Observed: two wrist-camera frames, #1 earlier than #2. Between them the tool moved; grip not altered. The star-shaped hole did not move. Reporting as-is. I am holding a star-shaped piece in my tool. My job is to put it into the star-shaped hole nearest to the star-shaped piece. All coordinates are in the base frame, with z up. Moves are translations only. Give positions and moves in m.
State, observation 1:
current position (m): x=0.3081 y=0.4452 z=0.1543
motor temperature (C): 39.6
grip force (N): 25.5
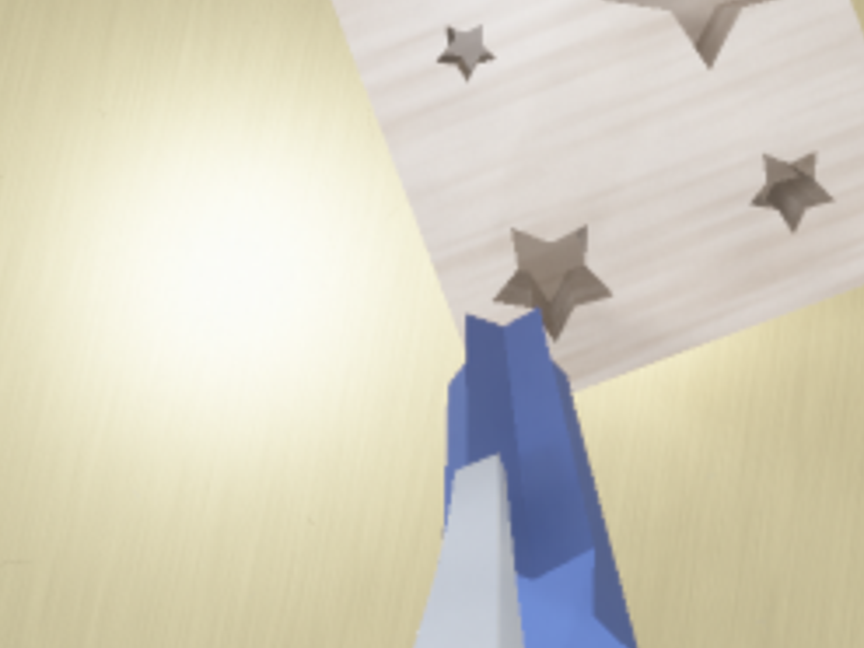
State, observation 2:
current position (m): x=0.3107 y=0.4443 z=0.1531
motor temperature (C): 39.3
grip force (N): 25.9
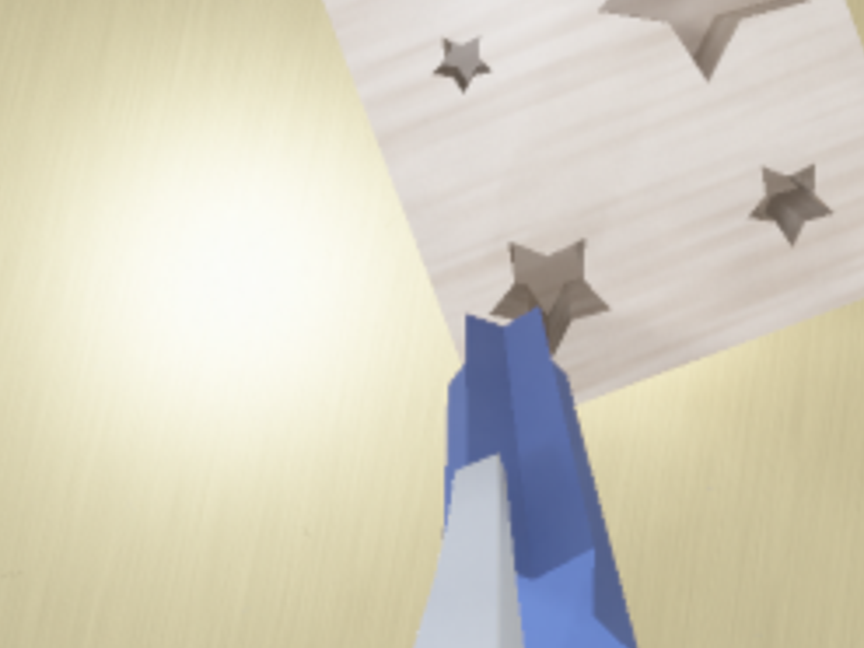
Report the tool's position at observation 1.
x=0.3081 y=0.4452 z=0.1543
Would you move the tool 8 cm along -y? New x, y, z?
x=0.3107 y=0.3643 z=0.1531
